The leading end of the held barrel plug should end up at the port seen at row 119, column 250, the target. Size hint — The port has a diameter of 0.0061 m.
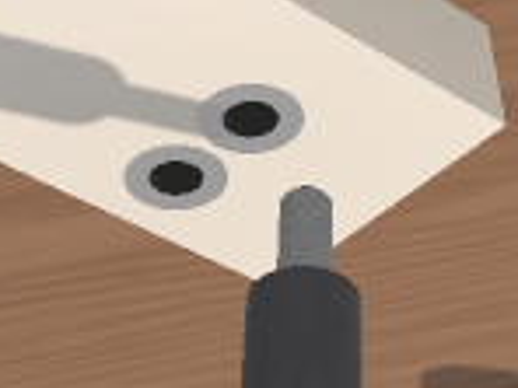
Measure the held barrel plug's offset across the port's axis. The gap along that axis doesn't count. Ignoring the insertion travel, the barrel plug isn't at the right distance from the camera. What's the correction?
Bring it closer to the camera.
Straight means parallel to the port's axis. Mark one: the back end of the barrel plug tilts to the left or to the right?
left
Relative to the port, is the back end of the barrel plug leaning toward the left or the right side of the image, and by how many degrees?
Toward the left side, 3 degrees
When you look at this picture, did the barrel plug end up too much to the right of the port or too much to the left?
right
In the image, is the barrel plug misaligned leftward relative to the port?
No
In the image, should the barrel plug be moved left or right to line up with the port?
Left
